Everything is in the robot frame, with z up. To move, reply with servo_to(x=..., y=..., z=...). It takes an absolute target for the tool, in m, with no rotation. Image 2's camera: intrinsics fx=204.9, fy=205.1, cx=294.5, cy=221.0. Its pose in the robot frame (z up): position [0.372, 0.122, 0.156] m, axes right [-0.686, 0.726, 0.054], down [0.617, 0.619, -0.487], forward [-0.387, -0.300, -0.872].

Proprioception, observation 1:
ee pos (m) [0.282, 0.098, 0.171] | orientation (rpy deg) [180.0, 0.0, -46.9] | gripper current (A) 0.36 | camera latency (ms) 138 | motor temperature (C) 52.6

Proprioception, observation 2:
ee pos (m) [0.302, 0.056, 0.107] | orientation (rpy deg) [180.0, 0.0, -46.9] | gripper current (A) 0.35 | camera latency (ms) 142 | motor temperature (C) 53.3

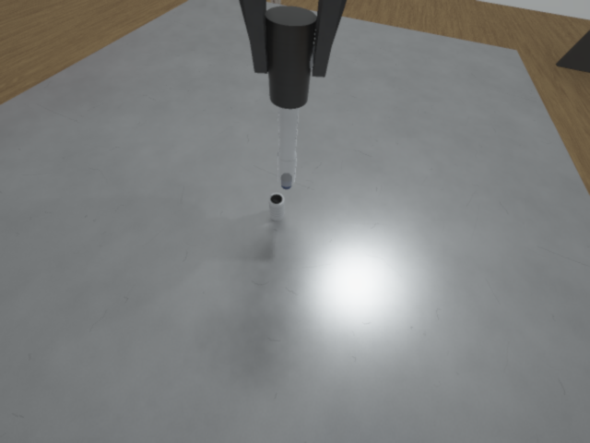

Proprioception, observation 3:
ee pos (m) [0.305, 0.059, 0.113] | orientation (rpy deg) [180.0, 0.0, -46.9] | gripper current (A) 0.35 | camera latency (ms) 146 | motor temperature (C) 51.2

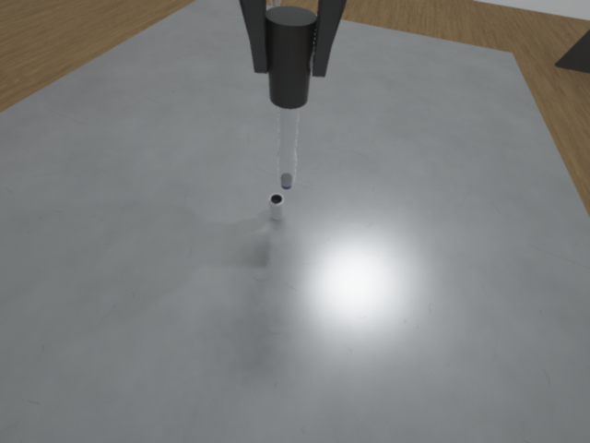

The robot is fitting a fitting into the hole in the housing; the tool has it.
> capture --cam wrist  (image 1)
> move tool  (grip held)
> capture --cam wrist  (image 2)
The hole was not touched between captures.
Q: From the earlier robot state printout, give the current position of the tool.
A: [0.305, 0.059, 0.113]
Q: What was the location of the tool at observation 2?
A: [0.302, 0.056, 0.107]
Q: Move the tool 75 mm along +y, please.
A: servo_to(x=0.305, y=0.134, z=0.113)
